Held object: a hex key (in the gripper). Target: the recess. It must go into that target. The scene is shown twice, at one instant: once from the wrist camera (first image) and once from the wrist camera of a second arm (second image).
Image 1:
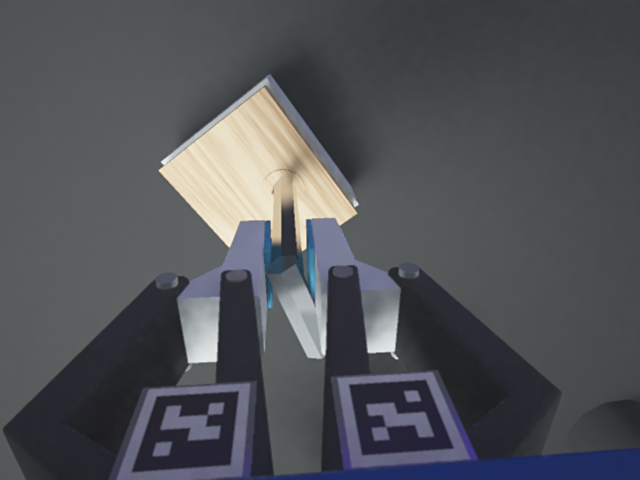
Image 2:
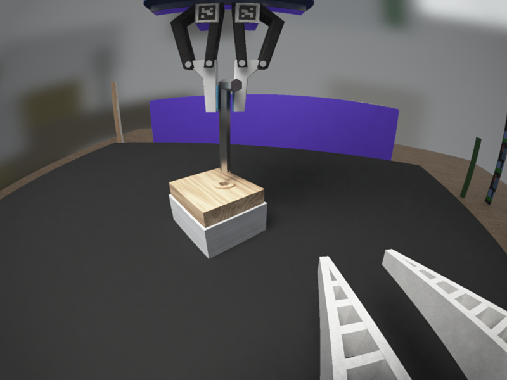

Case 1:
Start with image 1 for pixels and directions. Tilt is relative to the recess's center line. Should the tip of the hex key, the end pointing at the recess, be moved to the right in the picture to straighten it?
Yes
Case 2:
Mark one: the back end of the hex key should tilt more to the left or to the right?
left
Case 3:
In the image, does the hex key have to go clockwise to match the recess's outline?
No.
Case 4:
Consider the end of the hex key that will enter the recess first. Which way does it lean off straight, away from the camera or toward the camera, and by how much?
Toward the camera, 2.1°
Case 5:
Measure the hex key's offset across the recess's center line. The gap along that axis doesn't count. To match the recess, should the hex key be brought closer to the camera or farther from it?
Farther
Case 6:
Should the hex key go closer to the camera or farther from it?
Farther
